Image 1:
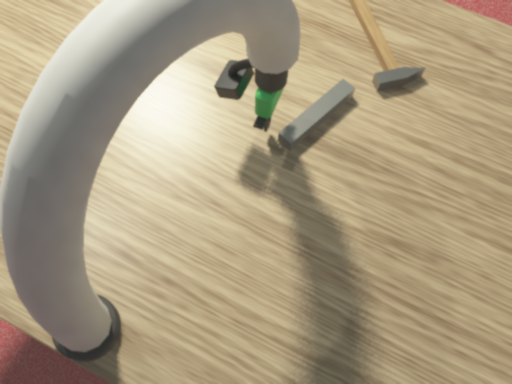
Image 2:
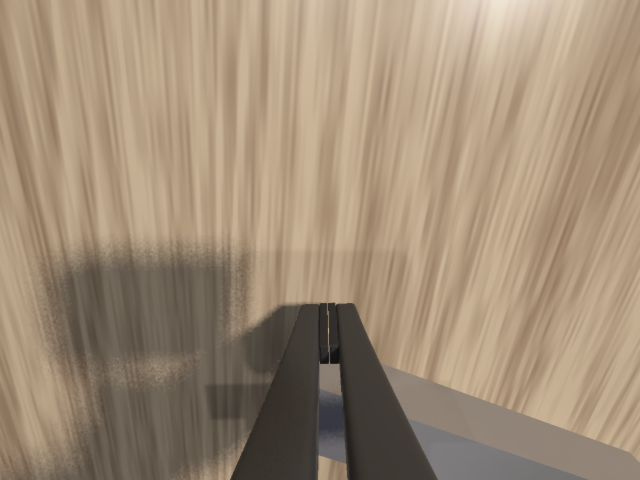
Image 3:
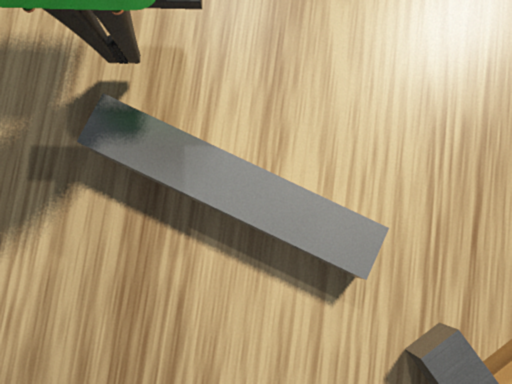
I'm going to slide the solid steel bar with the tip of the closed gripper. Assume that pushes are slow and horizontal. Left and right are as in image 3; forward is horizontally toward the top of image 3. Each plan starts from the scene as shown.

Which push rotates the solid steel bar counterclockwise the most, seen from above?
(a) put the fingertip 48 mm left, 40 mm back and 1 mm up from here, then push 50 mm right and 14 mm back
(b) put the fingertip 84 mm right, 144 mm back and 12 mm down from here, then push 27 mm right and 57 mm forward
(b)

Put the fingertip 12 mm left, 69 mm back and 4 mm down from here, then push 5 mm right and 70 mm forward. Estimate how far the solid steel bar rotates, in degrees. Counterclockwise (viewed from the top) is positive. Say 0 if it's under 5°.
-26

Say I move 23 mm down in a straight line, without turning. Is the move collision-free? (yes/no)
no
